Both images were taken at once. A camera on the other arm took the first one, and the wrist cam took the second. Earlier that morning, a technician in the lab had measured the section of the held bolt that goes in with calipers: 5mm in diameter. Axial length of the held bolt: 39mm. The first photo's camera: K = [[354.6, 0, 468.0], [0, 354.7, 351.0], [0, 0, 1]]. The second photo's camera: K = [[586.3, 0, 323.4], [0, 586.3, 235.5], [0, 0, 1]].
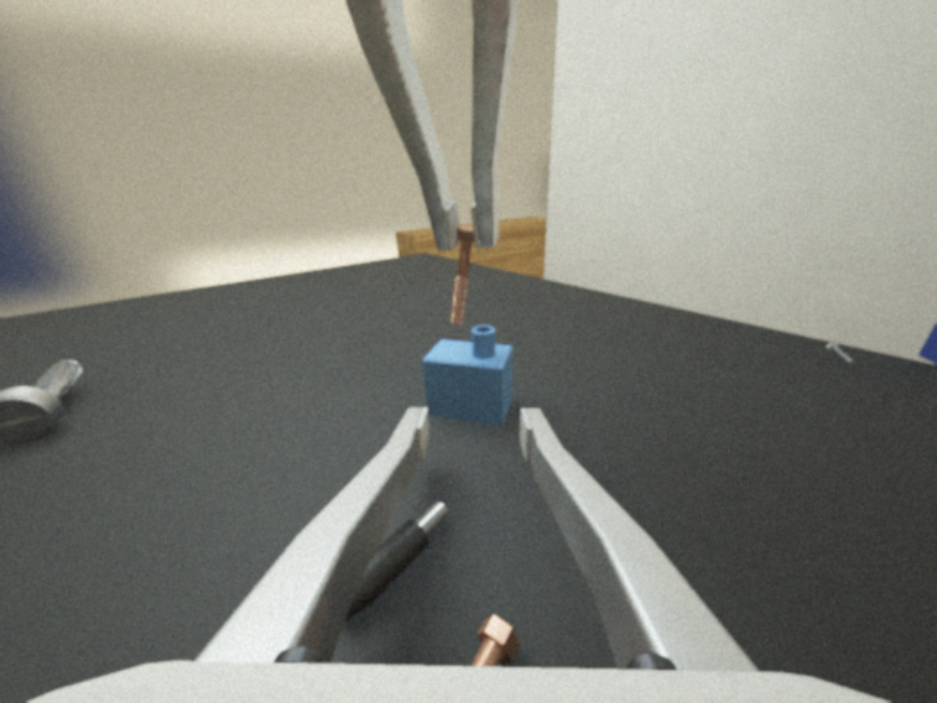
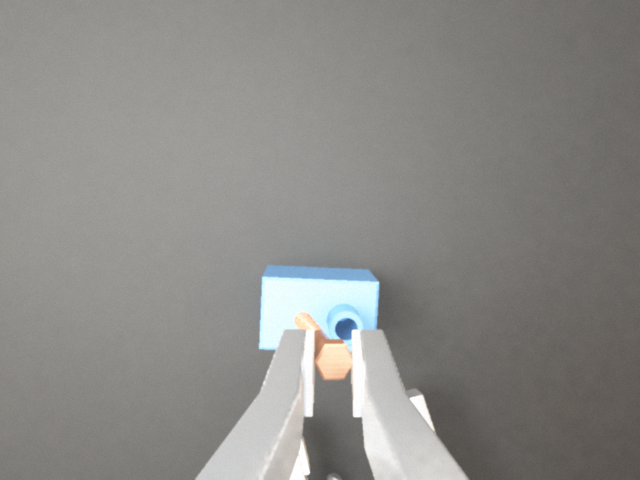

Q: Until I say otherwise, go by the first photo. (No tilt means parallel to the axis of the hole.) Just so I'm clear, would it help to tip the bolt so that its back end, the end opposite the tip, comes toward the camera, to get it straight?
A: No

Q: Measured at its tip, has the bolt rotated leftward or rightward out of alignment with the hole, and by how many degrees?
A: Leftward, 9°

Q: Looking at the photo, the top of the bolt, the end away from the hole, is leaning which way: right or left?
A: right

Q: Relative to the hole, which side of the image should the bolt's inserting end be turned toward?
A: Right

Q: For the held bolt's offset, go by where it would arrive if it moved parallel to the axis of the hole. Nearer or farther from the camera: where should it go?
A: nearer

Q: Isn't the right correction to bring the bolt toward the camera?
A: Yes

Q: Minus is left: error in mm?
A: -11.1 mm

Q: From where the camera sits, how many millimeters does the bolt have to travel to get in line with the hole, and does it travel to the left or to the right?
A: 11.1 mm, to the right

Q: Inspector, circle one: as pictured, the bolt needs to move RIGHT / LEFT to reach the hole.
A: Right
